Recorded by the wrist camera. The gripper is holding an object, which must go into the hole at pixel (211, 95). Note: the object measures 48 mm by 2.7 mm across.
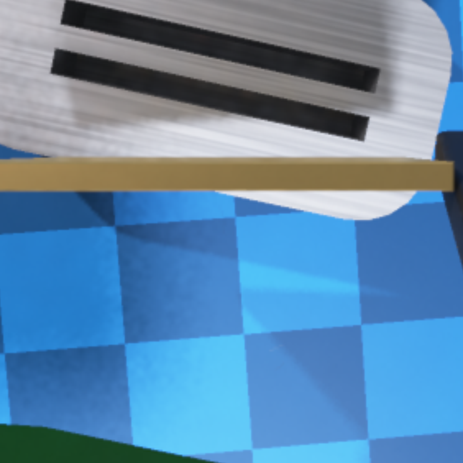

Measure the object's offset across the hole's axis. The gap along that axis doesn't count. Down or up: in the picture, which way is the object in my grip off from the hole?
down
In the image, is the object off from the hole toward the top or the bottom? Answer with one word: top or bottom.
bottom
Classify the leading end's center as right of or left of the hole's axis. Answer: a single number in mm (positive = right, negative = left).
3.6
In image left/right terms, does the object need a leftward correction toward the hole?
Yes
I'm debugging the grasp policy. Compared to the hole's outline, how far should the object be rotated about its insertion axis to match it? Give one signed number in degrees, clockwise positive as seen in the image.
12°
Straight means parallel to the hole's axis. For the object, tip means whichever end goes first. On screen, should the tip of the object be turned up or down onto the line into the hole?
up
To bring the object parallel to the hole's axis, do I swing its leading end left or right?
left
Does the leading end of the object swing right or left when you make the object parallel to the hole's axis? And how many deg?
left, 4°
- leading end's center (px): (235, 166)
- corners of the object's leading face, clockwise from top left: (67, 156), (403, 156), (403, 175), (67, 175)
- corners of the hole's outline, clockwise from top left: (55, 47), (369, 116), (364, 142), (49, 73)
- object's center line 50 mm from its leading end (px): (192, 175)
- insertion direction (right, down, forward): [-0.06, -0.07, 1.00]
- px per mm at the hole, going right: 6.5
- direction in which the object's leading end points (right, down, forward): [0.01, -0.01, 1.00]
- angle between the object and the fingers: 24°
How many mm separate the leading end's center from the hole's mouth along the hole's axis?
Can't tell exactly from nearly end-on: about 4 to 20 mm. A look from the side would settle it.
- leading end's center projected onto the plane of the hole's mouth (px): (235, 160)
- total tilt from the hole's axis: 5°
